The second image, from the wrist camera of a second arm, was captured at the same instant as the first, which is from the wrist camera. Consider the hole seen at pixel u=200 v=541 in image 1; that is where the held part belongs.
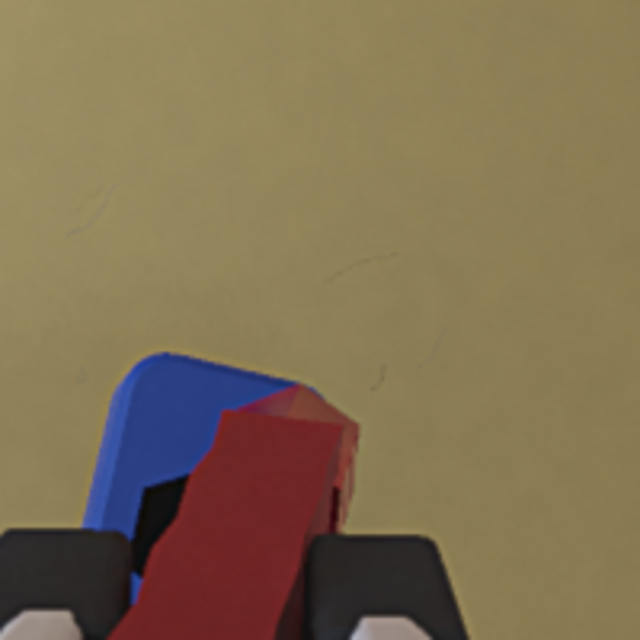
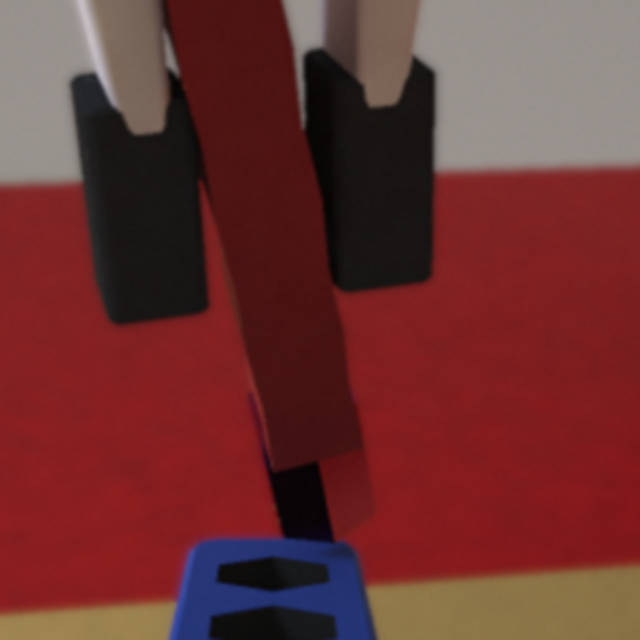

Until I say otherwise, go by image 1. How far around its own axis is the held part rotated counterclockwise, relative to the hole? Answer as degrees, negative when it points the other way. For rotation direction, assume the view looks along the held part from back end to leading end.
8
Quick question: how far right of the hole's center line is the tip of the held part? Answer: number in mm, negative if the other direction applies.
8
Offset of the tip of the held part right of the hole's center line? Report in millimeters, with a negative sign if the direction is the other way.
8
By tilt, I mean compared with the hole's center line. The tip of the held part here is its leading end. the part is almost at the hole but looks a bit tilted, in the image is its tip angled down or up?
its tip is angled up.
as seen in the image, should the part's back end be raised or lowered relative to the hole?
it should be raised.
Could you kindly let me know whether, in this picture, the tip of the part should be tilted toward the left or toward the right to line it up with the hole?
The tip should be tilted toward the left.
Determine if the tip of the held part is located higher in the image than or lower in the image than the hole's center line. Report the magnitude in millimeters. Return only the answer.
Higher, 8 mm
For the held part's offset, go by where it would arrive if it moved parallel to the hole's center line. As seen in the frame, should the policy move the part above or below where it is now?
Below
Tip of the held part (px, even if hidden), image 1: x=295, y=448
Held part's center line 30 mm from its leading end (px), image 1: x=244, y=585
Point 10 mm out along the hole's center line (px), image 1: x=213, y=541
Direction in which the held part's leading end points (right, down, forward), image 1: [0.15, -0.29, 0.95]
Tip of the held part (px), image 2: x=324, y=511
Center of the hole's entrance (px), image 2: x=273, y=573
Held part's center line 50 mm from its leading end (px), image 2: x=241, y=112
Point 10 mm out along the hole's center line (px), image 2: x=273, y=486
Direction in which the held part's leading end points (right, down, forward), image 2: [0.18, 0.75, 0.64]
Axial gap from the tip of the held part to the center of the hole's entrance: 5 mm
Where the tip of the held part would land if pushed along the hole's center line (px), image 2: x=324, y=550
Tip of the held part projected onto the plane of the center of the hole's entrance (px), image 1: x=287, y=451
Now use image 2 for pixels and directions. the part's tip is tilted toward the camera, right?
no
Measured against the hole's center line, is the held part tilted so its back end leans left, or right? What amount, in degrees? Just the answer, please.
Left, 10°
